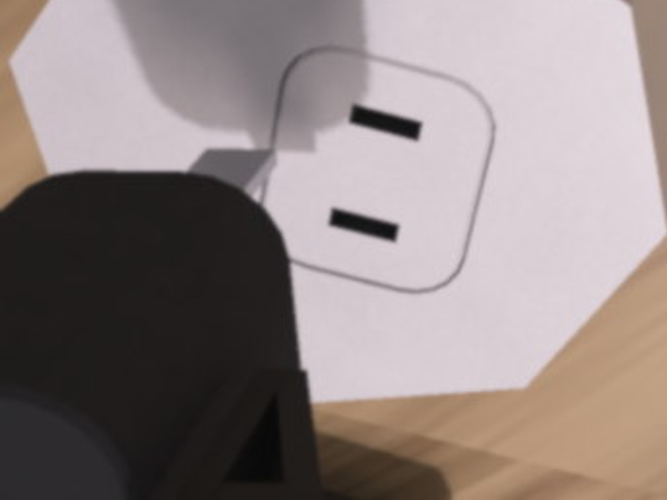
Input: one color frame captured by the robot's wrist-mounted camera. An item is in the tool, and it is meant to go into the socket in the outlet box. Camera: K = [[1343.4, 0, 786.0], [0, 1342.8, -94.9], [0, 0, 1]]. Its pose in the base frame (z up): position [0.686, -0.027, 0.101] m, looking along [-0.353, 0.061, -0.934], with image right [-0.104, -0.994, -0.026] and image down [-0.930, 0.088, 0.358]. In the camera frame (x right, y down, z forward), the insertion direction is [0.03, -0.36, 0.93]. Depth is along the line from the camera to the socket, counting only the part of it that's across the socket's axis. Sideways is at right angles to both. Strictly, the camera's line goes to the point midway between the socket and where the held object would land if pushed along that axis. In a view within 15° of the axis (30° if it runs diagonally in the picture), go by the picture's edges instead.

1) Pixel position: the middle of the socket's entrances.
[374, 174]
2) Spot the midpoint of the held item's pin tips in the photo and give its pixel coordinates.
[250, 216]
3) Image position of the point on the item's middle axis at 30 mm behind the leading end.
[89, 431]
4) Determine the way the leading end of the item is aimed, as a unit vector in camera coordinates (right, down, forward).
[0.00, -0.29, 0.96]
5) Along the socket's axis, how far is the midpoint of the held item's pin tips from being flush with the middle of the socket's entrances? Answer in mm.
13 mm
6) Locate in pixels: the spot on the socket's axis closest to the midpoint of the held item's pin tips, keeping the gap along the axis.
[331, 250]
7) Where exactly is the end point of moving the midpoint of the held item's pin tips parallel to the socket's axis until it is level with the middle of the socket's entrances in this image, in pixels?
[301, 143]
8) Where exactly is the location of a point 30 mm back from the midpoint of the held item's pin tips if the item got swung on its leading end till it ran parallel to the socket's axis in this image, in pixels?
[83, 457]
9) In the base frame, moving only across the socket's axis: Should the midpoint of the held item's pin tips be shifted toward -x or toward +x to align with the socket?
-x
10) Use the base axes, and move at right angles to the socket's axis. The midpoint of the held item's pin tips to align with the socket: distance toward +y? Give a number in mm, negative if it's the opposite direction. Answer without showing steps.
-7
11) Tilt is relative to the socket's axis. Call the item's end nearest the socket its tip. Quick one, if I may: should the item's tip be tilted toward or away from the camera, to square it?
Toward
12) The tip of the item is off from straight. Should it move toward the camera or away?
toward
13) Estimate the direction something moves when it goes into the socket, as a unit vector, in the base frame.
[0.00, 0.00, -1.00]
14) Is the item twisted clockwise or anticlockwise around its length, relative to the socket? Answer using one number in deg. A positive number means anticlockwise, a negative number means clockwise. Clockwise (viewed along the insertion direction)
16
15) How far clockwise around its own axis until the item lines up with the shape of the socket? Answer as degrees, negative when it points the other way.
16
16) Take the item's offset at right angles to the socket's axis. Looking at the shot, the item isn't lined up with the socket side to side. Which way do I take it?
Right
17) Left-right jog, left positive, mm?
-8 mm
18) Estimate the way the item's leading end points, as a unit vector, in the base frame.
[-0.07, 0.03, -1.00]
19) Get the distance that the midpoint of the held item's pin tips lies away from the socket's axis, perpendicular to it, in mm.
8 mm
